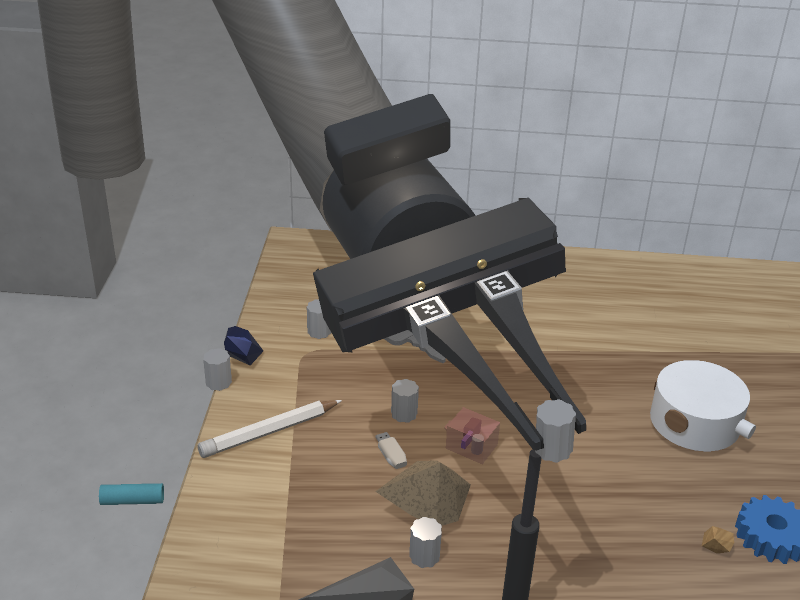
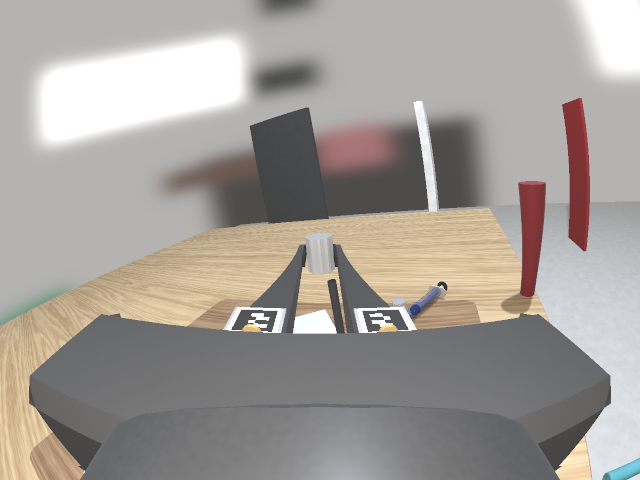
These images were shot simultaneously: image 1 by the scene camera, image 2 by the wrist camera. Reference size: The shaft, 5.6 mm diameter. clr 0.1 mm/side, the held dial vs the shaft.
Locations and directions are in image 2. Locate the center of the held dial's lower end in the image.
(321, 269)
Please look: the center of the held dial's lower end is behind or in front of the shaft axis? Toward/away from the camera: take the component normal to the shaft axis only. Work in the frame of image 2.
behind
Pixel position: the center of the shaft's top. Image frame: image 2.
(331, 280)
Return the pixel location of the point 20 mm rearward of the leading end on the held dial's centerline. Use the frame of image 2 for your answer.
(318, 239)
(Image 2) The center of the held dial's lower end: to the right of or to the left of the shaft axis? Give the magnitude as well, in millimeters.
left, 4.7 mm
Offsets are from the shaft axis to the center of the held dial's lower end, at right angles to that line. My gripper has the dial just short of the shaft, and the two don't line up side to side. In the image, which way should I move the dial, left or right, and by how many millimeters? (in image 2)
Right, 4.7 mm
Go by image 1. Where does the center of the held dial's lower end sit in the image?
(553, 448)
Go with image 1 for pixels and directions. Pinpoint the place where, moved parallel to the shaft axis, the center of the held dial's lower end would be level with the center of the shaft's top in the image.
(552, 459)
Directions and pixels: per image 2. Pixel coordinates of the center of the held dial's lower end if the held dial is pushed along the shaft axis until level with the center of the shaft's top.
(323, 278)
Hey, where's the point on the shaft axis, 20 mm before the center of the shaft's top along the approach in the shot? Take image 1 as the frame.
(540, 419)
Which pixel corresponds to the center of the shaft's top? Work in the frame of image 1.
(535, 453)
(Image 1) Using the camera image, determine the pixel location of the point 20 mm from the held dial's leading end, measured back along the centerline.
(555, 415)
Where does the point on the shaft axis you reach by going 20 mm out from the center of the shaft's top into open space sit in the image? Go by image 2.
(326, 250)
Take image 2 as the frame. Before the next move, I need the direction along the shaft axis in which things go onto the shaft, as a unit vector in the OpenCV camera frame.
[0.17, 0.95, 0.25]
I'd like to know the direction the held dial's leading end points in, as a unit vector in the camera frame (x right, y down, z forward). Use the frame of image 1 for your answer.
[0.04, 0.79, 0.61]
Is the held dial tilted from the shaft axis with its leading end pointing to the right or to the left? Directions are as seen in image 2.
left
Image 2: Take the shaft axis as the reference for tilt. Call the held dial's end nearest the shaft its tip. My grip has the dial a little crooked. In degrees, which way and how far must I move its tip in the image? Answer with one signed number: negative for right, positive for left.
-5°
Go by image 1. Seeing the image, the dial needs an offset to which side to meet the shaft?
The left
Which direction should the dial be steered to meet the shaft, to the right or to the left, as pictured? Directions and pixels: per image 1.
It should be steered to the left.
